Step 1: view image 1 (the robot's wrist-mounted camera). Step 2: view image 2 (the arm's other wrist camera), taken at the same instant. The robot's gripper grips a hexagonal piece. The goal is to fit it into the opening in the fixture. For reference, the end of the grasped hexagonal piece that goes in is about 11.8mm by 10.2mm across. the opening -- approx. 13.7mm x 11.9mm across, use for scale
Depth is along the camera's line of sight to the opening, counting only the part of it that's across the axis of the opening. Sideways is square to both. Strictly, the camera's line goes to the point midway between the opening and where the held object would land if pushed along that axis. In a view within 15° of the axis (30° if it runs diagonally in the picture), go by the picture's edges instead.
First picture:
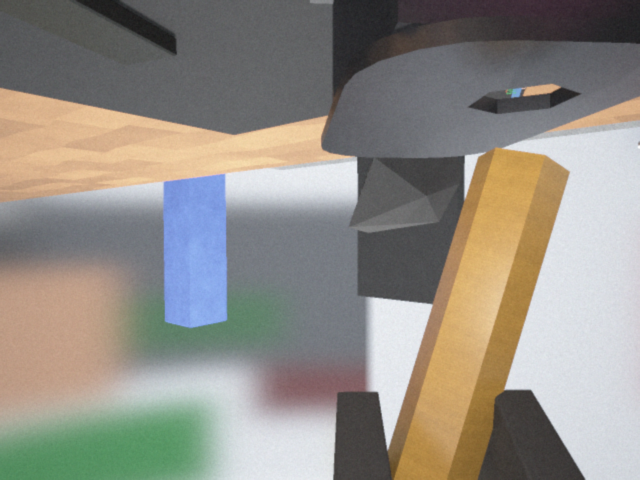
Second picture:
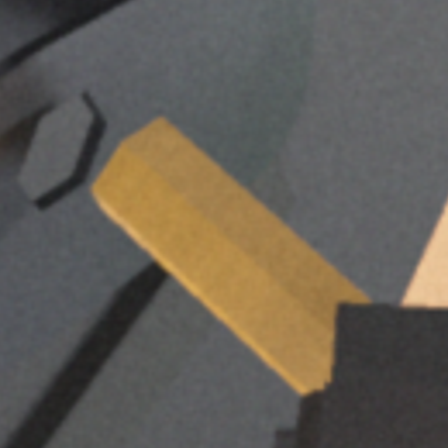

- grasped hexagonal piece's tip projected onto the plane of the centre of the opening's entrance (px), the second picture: x=75, y=134
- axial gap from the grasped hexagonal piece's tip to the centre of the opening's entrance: 8.0 mm
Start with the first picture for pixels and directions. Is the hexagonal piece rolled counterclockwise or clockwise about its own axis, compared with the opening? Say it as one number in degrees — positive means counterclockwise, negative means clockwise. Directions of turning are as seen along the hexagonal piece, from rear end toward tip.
2
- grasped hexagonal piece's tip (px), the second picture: x=131, y=161
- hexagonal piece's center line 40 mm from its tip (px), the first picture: x=435, y=447
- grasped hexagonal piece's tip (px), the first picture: x=522, y=163
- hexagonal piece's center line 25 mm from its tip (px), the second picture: x=303, y=318
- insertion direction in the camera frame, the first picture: [0.00, -1.00, -0.03]
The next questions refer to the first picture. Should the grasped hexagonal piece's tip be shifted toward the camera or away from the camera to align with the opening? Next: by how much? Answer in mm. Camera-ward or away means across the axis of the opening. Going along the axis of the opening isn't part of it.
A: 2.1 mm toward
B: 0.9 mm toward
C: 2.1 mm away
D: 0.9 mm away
A
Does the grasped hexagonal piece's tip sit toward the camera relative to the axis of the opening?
no
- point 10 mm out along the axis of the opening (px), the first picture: x=520, y=177
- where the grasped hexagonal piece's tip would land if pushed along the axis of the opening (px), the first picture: x=522, y=104
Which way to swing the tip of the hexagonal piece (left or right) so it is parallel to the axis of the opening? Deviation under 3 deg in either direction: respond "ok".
left
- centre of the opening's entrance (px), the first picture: x=521, y=100
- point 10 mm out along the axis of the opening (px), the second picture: x=134, y=186
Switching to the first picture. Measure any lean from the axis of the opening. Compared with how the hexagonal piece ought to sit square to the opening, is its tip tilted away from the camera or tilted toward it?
Away from the camera
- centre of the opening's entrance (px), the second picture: x=64, y=151
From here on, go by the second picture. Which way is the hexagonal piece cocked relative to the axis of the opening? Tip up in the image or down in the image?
up
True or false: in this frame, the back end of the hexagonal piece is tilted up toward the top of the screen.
False
